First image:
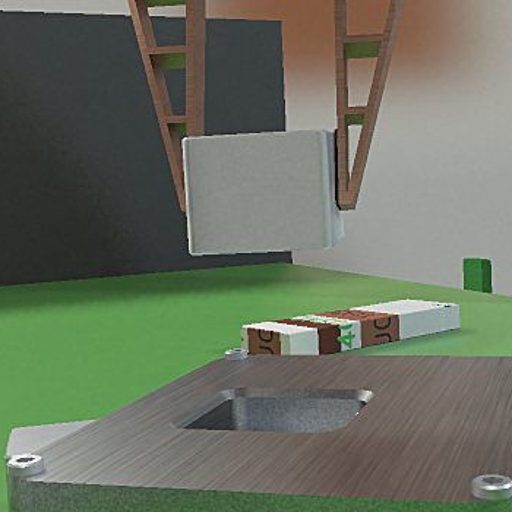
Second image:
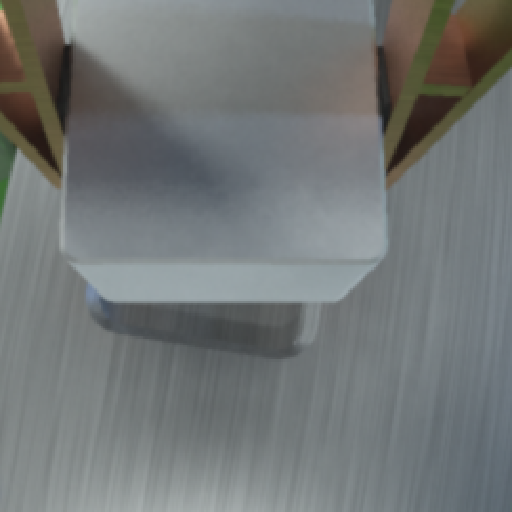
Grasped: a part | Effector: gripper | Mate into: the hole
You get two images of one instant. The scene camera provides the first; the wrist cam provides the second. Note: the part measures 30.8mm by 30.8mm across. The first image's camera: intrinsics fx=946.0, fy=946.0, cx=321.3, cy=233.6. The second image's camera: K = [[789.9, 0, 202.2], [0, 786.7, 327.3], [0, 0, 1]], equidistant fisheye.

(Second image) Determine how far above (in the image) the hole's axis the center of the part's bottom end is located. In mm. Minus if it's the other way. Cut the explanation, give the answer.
-3
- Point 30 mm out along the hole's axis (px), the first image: [270, 278]
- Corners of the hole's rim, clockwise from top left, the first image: [171, 426], [231, 388], [370, 391], [331, 430]
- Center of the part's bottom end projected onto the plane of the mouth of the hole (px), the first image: [278, 410]
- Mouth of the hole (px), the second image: [213, 233]
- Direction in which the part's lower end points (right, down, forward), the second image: [0.02, 0.11, 0.99]
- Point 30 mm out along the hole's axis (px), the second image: [214, 180]
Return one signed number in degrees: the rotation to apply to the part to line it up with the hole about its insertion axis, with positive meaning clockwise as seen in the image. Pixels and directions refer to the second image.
9
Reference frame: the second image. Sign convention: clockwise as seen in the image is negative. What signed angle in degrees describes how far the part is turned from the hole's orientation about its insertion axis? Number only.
9
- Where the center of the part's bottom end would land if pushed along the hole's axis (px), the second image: [219, 248]
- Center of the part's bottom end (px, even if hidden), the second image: [222, 182]
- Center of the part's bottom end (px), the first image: [271, 246]
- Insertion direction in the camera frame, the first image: [0.04, 1.00, 0.06]
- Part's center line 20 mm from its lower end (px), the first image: [265, 157]
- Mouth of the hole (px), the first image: [276, 407]
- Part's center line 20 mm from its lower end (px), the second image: [223, 125]
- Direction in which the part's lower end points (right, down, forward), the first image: [0.05, 1.00, 0.07]
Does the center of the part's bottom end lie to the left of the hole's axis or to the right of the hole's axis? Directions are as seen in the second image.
Right
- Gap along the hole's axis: 38 mm
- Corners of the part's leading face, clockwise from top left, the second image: [109, 77], [335, 77], [343, 298], [102, 298]
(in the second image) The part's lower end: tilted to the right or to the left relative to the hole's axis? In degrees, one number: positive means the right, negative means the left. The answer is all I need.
1
